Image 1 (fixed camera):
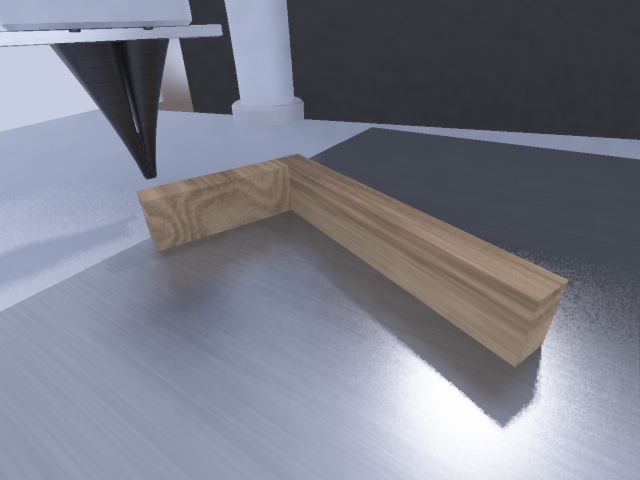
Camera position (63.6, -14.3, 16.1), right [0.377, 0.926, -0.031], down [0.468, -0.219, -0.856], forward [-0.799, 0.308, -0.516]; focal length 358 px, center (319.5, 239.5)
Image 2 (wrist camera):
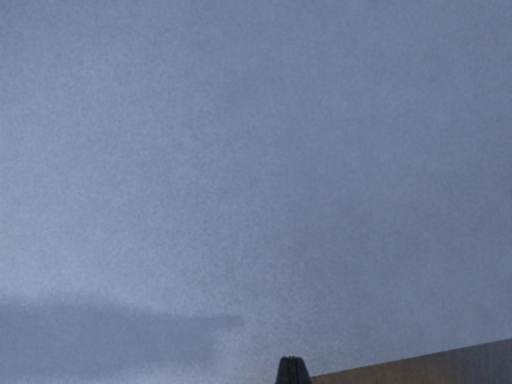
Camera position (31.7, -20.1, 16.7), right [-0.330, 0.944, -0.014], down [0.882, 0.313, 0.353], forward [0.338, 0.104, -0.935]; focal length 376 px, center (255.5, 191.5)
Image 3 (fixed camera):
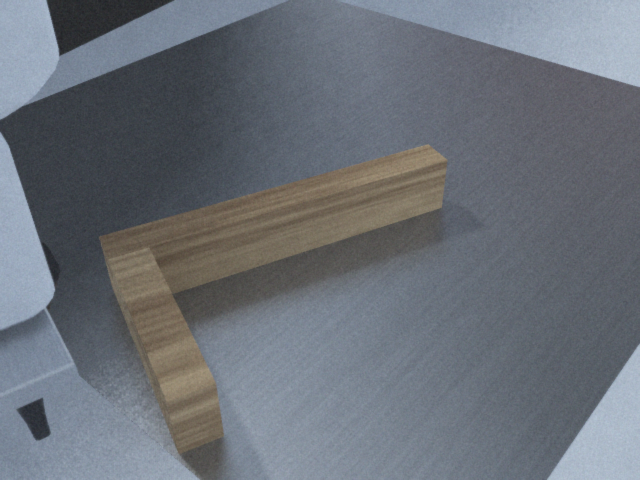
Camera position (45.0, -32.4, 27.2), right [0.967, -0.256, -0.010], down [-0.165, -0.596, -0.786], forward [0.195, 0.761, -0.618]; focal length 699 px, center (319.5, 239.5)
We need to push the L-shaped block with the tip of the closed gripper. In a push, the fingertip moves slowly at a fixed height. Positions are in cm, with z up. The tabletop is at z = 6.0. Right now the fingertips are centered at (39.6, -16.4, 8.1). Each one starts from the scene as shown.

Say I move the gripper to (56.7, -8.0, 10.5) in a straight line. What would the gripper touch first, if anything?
The L-shaped block

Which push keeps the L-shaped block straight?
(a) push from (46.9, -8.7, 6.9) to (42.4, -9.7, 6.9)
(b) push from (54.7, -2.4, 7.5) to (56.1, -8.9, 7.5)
(a)

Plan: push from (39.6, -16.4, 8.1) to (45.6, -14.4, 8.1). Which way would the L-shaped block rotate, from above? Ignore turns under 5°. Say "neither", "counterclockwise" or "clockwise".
counterclockwise

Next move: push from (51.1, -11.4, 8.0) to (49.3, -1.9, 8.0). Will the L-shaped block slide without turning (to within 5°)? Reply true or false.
false

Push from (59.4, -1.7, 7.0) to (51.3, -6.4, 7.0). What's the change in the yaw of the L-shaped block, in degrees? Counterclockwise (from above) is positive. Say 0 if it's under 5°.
-12

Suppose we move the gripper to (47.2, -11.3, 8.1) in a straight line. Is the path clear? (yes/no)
no

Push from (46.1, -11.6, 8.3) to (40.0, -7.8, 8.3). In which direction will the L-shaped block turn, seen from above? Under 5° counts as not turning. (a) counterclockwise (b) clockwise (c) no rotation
b

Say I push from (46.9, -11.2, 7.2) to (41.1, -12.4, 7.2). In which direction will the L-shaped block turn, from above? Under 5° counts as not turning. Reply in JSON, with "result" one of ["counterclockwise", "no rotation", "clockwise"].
{"result": "clockwise"}

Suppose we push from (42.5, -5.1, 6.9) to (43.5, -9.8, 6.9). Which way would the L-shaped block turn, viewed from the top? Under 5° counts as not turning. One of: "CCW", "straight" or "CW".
CCW

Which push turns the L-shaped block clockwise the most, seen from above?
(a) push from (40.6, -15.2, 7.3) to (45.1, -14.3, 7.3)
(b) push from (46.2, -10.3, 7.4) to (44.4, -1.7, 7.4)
(b)

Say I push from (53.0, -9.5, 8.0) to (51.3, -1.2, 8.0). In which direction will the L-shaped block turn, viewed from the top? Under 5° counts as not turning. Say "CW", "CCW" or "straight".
CCW

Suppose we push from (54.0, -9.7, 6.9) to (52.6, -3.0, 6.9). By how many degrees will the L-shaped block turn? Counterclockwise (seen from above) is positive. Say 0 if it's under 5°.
23
